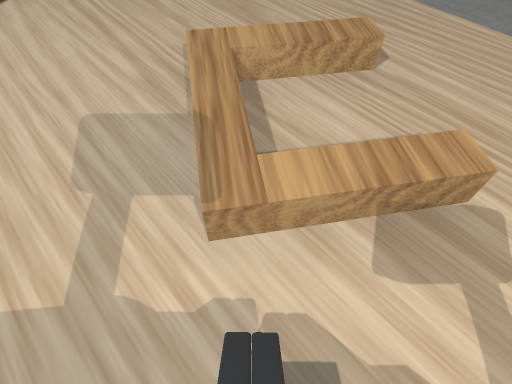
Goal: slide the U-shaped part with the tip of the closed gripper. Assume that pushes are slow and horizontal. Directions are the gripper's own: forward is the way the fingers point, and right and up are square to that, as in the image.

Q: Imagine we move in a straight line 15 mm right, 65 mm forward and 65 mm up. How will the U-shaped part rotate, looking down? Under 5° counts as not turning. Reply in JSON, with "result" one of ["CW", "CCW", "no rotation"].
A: {"result": "no rotation"}

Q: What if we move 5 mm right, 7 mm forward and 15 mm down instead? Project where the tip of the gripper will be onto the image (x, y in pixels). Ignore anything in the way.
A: (265, 374)

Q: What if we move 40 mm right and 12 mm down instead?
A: (362, 382)

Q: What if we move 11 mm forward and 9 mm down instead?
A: (251, 353)

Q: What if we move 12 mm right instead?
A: (286, 352)
